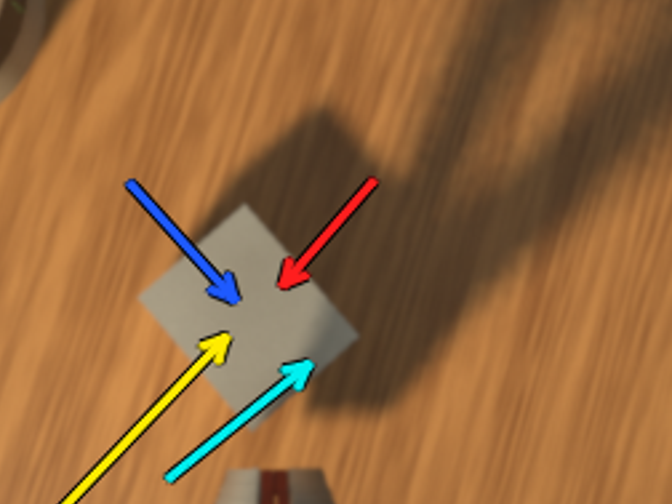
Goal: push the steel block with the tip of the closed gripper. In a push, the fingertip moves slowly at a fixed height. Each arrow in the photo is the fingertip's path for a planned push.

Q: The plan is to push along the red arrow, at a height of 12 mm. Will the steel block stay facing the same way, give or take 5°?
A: Yes.
